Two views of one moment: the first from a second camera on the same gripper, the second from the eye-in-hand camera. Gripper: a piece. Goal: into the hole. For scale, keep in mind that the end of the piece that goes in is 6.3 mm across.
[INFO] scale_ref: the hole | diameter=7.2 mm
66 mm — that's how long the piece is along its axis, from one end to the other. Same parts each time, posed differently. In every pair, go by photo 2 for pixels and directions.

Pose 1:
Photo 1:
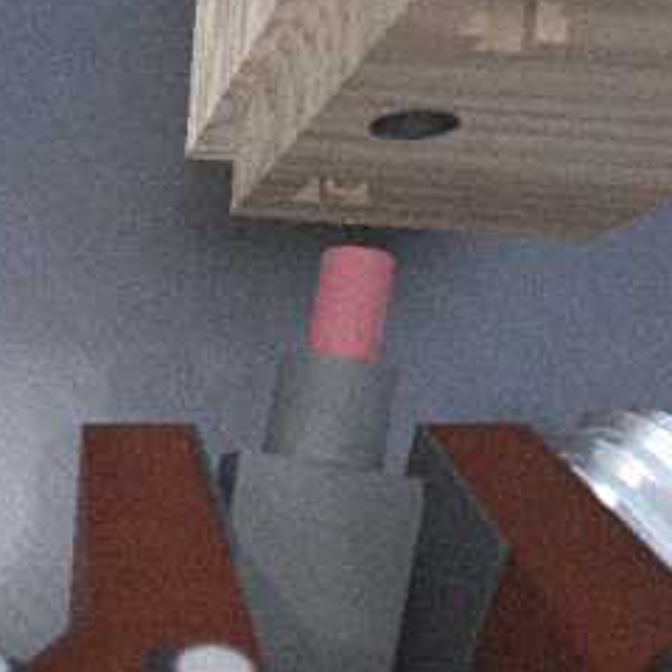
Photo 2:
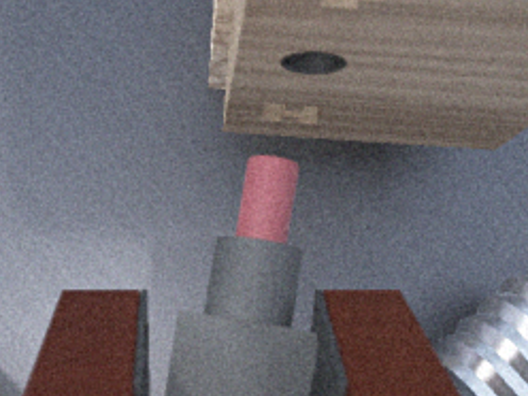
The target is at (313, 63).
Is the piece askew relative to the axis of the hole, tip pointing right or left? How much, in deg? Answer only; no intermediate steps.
Right, 6°

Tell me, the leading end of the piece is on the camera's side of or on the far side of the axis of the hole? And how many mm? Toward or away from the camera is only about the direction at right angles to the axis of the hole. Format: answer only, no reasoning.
Far side, 0.2 mm

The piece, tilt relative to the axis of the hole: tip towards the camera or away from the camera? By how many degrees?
0°

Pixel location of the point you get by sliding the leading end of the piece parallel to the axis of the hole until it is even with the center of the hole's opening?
(280, 63)

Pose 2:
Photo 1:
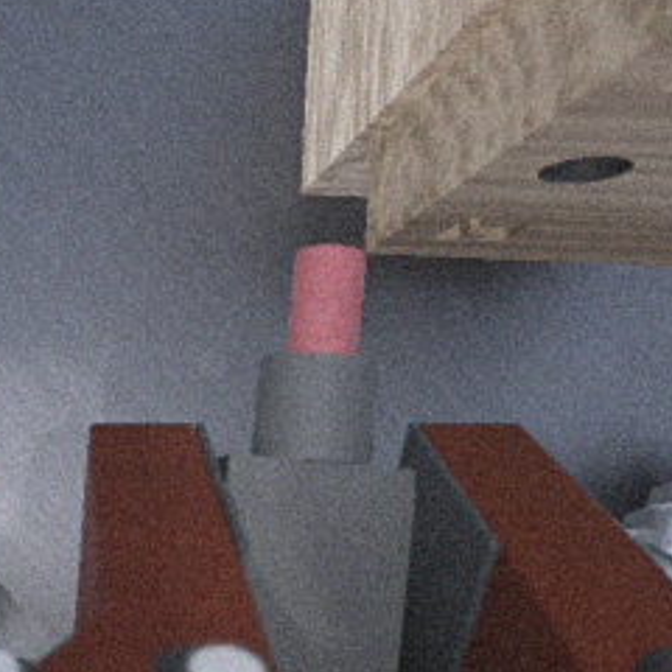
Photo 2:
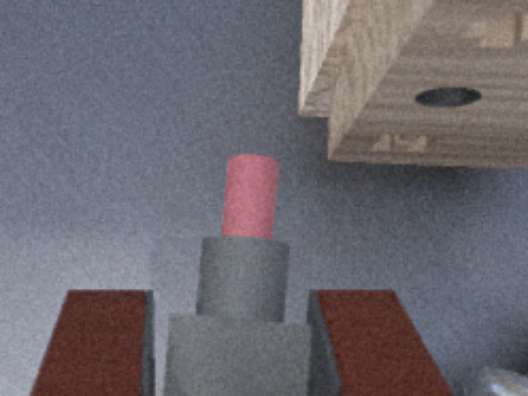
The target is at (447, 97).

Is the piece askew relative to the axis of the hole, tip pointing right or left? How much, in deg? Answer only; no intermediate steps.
Right, 3°

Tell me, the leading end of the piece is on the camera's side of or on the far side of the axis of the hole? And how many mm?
Camera's side, 4.8 mm

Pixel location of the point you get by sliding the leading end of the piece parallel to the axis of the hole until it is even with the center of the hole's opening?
(256, 88)

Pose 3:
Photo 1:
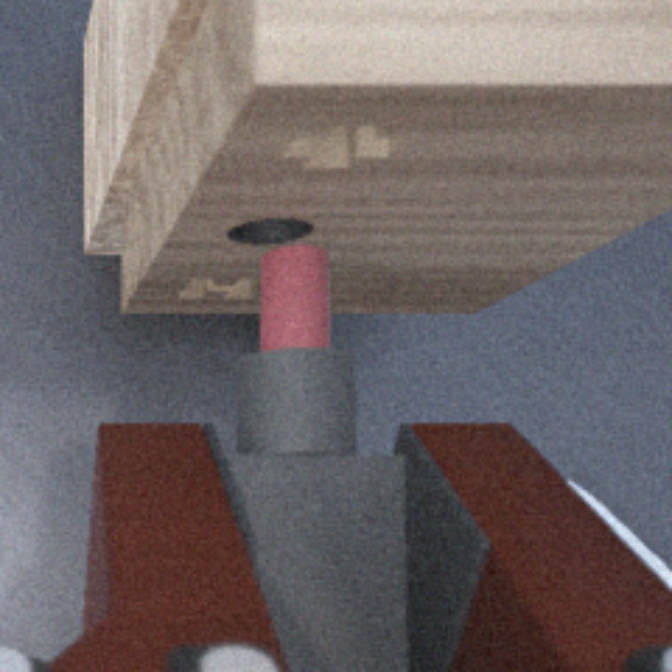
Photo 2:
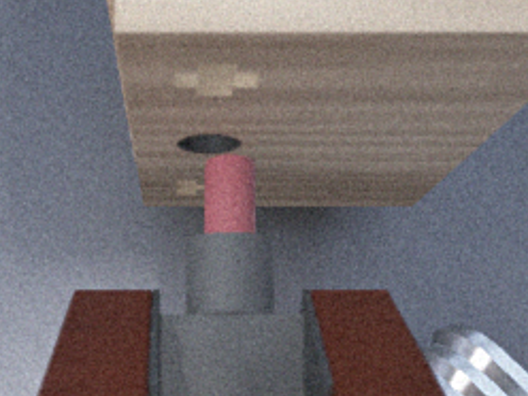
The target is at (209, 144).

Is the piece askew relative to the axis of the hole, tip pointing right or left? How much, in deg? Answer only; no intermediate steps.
0°

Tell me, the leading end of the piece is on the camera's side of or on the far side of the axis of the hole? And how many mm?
Far side, 1.4 mm

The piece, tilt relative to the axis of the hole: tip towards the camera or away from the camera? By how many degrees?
Away, 3°

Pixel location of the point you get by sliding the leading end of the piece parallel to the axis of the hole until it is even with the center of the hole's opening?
(230, 147)

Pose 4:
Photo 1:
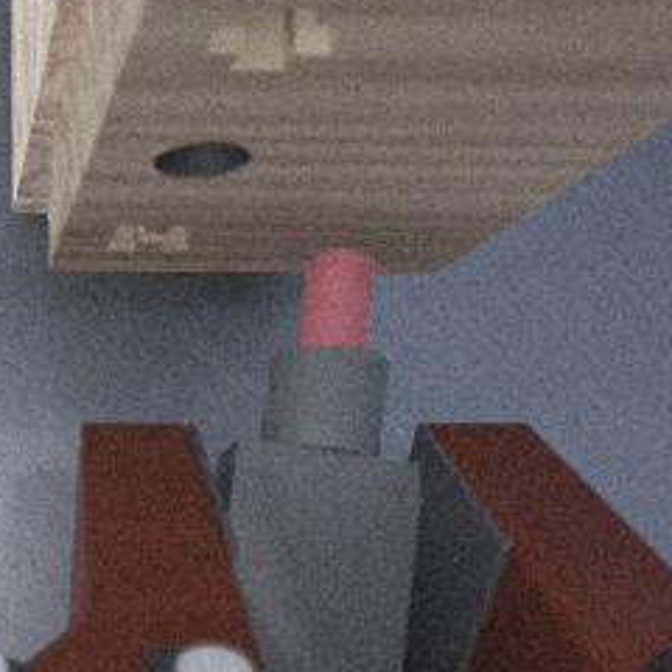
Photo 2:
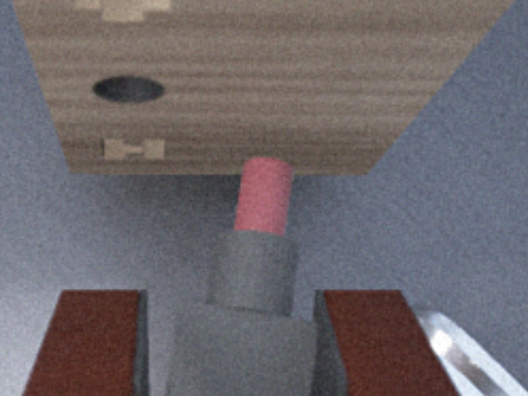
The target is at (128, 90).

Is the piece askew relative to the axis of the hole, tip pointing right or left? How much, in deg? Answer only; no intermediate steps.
Right, 9°

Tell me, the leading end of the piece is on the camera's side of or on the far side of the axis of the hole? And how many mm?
Far side, 16.4 mm

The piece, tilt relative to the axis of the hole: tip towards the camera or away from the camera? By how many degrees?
Away, 5°

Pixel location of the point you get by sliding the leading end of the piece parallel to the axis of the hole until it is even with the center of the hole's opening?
(268, 138)

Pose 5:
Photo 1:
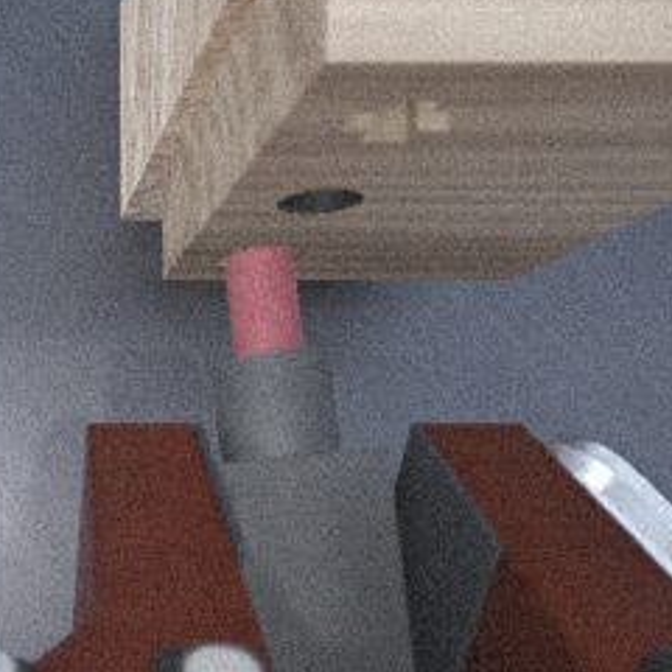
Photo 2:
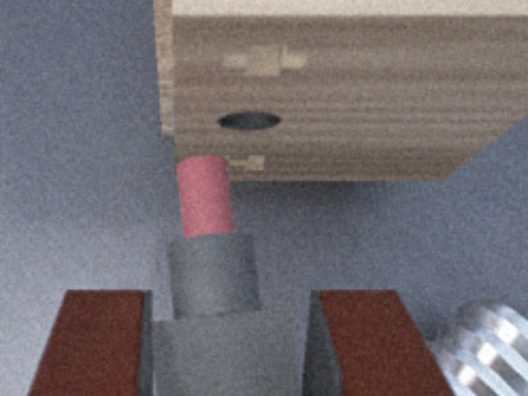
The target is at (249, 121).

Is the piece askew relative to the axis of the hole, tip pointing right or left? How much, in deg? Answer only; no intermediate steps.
Left, 6°

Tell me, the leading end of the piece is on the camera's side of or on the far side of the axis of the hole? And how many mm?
Camera's side, 0.6 mm

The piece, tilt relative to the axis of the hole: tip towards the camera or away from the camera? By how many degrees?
Away, 4°

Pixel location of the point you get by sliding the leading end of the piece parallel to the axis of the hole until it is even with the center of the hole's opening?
(201, 120)
